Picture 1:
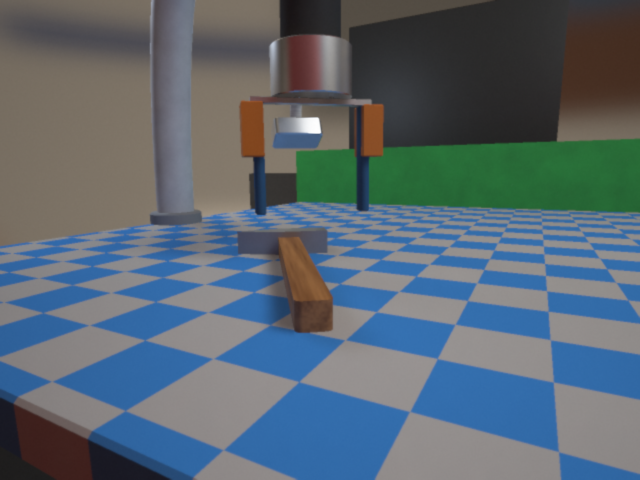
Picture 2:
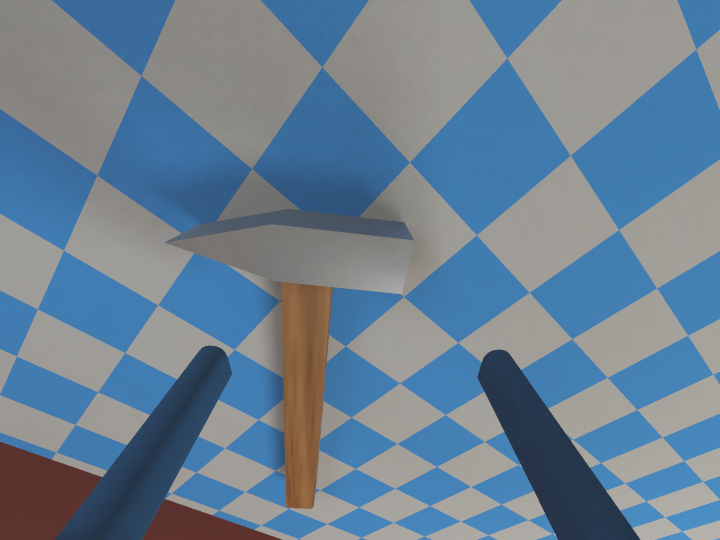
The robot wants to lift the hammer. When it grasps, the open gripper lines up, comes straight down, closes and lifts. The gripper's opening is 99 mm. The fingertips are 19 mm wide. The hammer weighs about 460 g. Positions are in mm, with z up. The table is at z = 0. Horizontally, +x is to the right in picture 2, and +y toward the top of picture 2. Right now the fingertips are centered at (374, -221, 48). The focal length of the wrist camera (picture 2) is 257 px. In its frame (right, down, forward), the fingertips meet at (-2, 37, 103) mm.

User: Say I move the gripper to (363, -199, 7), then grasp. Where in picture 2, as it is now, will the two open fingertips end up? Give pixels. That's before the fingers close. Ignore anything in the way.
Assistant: (236, 265) and (432, 268)

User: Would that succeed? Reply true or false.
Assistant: true

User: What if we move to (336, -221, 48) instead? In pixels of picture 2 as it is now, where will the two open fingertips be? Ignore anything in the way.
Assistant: (134, 361) and (383, 365)

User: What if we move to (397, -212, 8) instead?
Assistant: (306, 289) and (495, 292)
